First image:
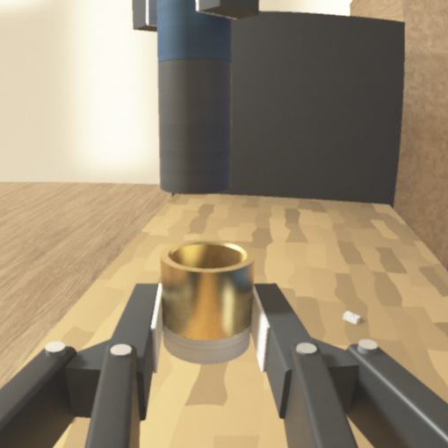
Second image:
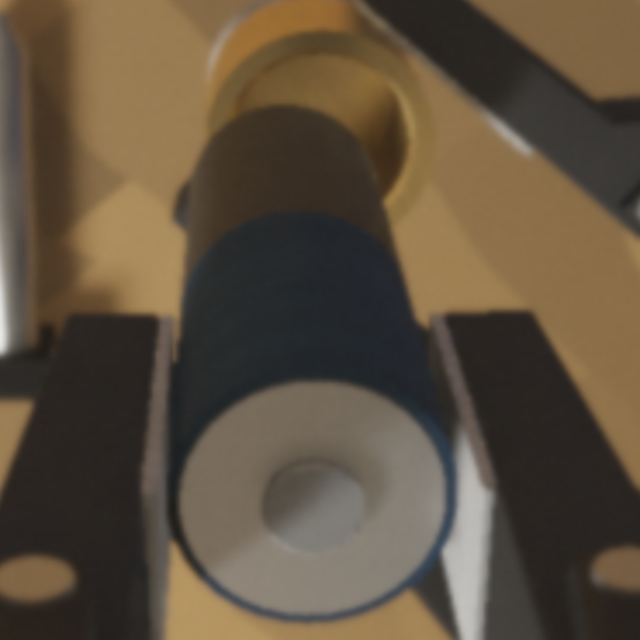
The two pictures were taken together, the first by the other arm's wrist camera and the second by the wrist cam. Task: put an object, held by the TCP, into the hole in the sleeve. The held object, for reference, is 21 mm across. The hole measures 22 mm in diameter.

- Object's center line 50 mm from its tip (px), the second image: [302, 384]
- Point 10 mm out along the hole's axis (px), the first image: [207, 221]
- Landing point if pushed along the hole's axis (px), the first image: [195, 249]
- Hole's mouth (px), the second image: [320, 144]
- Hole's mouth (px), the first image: [207, 253]

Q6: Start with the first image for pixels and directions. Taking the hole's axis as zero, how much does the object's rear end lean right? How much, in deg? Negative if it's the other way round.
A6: 0

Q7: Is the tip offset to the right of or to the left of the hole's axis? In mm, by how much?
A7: Left, 3.6 mm

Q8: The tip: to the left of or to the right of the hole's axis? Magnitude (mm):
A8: Left, 3.6 mm
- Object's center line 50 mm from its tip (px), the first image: [194, 17]
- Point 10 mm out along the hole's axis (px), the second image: [325, 168]
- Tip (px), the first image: [195, 188]
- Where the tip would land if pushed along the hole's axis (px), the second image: [278, 146]
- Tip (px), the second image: [283, 195]

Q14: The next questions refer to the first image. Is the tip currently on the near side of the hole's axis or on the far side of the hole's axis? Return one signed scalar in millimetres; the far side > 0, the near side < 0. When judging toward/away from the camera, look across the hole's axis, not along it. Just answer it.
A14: 3.6

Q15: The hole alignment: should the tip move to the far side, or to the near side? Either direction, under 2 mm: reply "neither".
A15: Near side
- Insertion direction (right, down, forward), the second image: [0.01, -0.28, 0.96]
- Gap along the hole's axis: 19.2 mm

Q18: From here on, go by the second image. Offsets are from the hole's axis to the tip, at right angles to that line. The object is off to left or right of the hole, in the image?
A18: Left
